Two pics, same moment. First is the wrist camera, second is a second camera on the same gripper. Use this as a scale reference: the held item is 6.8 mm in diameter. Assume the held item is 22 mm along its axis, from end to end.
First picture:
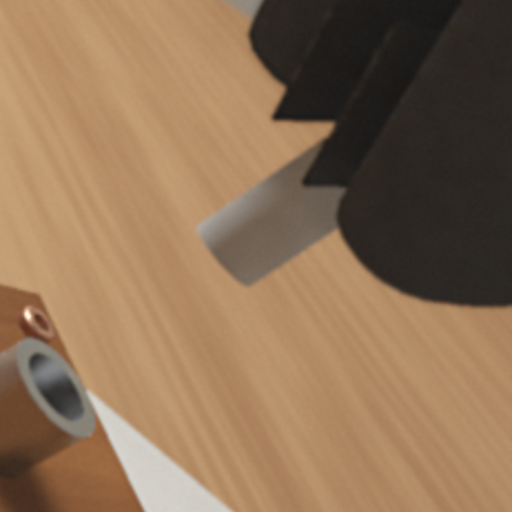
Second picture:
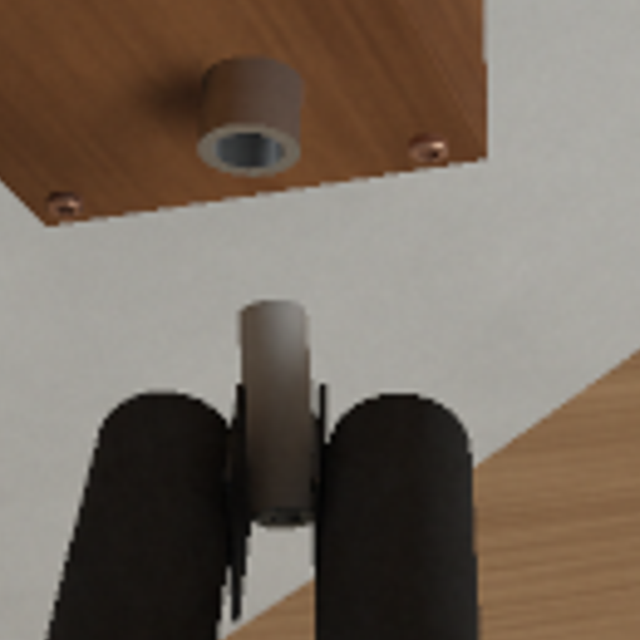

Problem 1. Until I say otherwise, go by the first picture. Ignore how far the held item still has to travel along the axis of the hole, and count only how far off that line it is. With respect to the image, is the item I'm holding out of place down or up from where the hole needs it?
up

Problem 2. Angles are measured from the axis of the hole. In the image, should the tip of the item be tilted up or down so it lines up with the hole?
up

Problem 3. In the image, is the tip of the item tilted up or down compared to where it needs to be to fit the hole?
down

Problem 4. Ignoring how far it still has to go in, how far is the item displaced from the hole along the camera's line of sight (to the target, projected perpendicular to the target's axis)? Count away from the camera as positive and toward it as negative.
+2 mm

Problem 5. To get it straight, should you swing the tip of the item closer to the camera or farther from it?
farther
